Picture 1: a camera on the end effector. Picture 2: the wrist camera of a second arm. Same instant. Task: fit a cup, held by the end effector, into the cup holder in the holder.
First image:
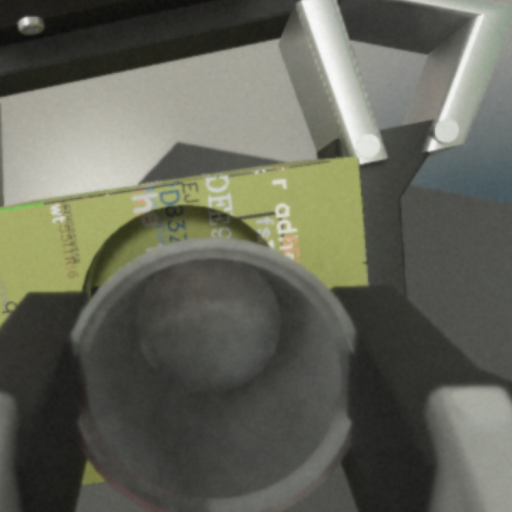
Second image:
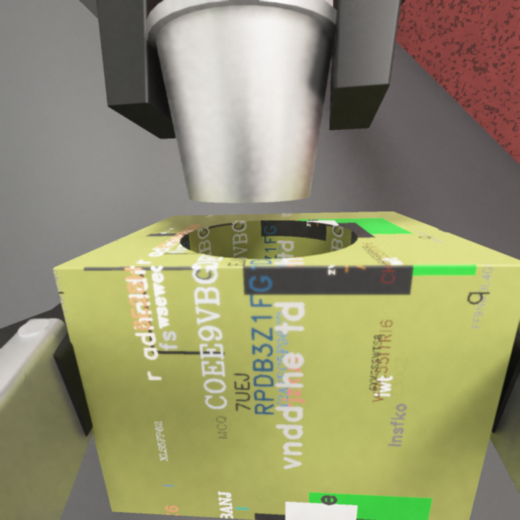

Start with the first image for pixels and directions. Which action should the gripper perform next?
It's lined up and straight, so guide it straight in.
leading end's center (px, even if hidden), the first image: (207, 323)
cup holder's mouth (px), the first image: (185, 311)
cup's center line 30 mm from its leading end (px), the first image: (212, 388)
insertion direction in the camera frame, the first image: [0.04, -0.20, 0.98]
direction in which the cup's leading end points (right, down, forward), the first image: [0.05, -0.20, 0.98]
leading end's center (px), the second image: (249, 196)
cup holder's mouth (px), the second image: (267, 234)
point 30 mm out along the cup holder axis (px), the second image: (264, 89)
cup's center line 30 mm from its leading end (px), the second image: (245, 41)
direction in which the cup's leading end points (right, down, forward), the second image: [0.02, 0.96, 0.29]
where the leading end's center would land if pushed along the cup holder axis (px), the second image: (251, 234)
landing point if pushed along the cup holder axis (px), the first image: (206, 311)
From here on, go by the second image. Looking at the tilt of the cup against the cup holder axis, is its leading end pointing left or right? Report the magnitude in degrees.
left, 1°
